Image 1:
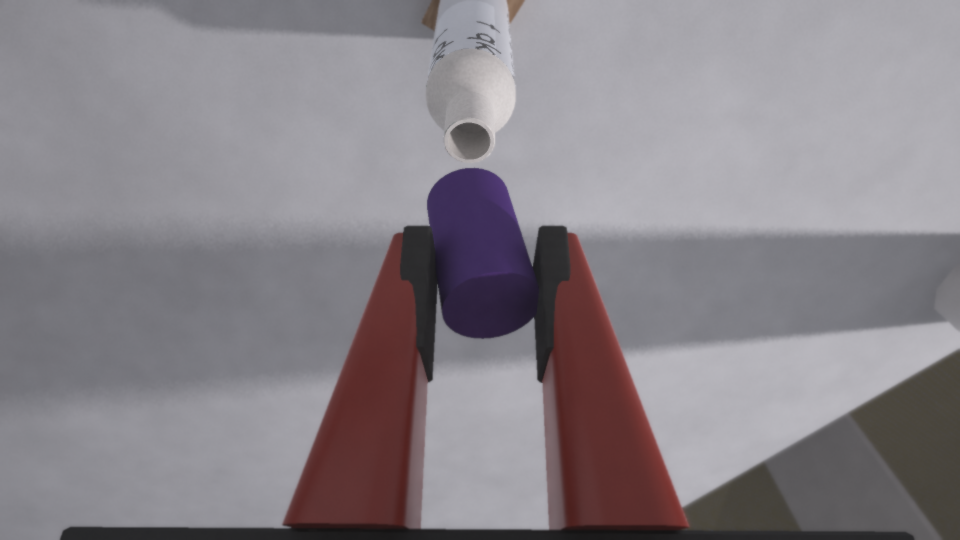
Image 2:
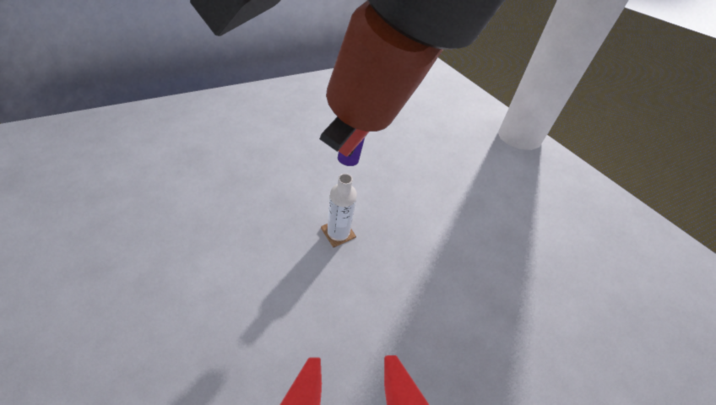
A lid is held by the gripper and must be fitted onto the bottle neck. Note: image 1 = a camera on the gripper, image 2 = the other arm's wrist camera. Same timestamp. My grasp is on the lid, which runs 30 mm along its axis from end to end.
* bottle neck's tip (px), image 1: (469, 141)
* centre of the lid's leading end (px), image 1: (467, 201)
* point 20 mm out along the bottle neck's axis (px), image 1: (467, 189)
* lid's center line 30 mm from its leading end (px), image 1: (491, 306)
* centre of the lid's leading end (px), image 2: (348, 159)
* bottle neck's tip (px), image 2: (345, 178)
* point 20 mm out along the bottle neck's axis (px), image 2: (347, 163)
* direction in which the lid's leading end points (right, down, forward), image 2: [-0.19, 0.67, 0.72]
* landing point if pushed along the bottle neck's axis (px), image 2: (345, 178)
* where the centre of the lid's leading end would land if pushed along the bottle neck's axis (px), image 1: (469, 141)
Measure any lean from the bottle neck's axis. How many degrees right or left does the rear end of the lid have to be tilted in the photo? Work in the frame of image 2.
4° left.
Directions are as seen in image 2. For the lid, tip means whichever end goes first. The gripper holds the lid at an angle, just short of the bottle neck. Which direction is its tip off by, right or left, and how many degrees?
Left, 4 degrees
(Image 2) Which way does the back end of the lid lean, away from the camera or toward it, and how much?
Away from the camera, 8 degrees.
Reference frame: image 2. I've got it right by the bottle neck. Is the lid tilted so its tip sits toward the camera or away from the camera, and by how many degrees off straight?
Tip toward the camera, 8°
